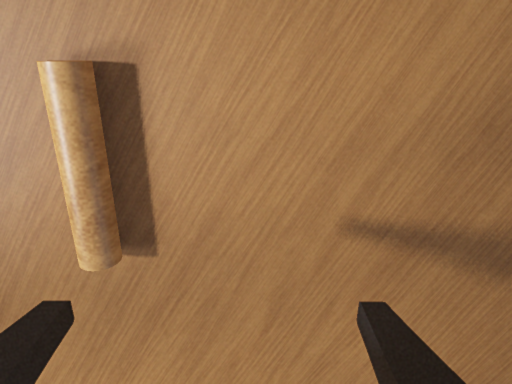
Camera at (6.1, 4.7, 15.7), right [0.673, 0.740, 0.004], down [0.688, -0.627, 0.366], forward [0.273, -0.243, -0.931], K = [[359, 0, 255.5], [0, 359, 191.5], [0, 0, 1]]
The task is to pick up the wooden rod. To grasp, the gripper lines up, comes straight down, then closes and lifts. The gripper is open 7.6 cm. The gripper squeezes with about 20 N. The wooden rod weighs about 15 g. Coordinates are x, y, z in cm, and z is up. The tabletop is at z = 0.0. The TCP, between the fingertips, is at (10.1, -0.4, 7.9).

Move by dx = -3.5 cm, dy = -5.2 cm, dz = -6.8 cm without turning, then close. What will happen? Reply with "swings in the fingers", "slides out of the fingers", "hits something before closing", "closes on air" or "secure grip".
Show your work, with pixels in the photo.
Open fingertips: (10, 226) and (178, 226)
Their height above the table: 1.1 cm
Way in: clear.
The fingers overlap it by 0.8 cm from their tips.
Width at the pads: 1.8 cm
Once gripped, the pads press on it about 10° from head-on.
Weight: about 15 g
Center of mass: (85, 170), 2.6 cm horizontally from the middle of where it's gripped
The pads can hold that.
Answer: secure grip

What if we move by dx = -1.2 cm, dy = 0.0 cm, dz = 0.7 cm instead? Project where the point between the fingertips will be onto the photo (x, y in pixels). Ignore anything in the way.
(177, 298)
